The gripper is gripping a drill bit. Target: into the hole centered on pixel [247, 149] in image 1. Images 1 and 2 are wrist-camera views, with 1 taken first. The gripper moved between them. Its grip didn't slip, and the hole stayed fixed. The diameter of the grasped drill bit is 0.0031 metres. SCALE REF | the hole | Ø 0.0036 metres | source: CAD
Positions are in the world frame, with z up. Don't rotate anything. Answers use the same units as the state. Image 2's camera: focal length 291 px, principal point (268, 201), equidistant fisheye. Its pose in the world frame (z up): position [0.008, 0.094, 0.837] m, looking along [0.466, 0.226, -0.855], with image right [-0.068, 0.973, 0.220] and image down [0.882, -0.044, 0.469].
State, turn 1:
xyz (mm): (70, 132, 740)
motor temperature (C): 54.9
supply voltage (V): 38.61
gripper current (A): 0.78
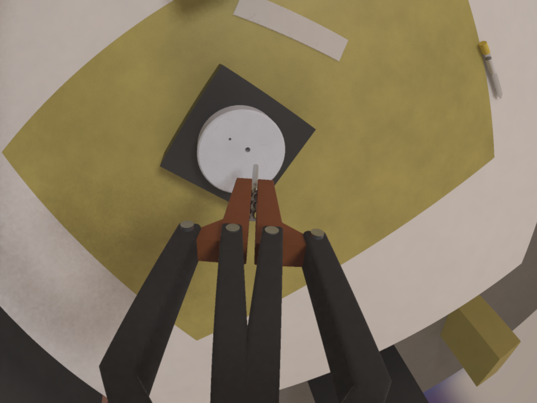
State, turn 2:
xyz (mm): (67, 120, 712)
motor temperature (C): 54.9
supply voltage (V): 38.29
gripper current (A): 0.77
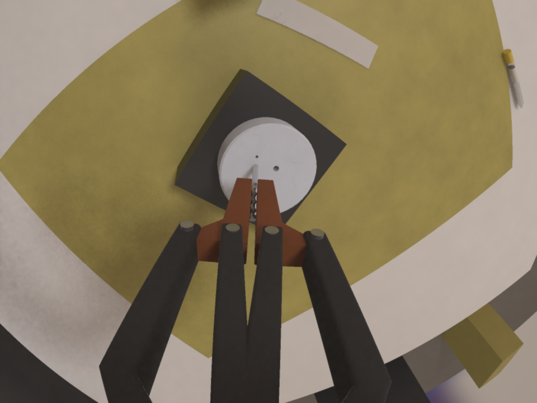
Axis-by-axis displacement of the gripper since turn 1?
(-3, -12, -28)
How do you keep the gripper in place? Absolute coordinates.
(67, 120, 712)
